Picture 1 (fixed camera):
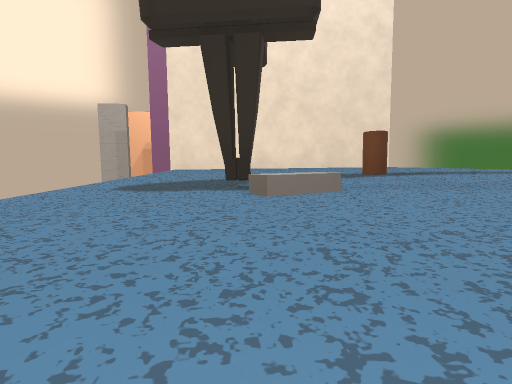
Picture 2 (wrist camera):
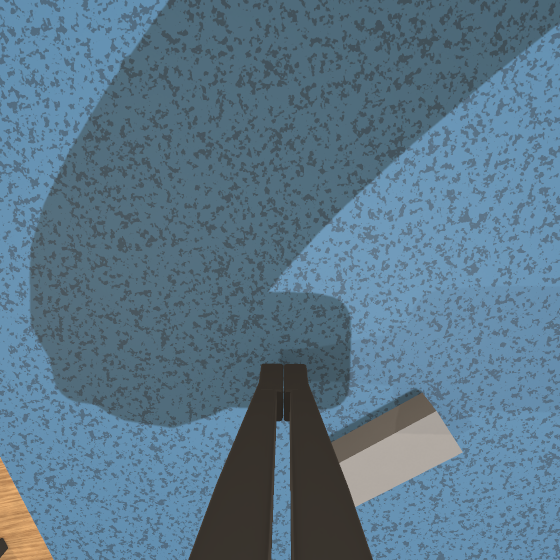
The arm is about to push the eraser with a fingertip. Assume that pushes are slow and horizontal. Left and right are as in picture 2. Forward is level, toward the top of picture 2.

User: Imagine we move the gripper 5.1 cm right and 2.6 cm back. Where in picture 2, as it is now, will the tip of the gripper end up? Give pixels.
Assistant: [411, 437]

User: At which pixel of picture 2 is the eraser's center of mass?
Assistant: [382, 452]

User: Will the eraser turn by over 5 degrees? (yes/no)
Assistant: yes

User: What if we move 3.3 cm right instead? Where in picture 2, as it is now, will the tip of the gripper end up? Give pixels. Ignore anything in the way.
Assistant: [370, 378]

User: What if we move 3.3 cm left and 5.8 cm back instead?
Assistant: [205, 499]

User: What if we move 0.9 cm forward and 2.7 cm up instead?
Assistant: [283, 401]
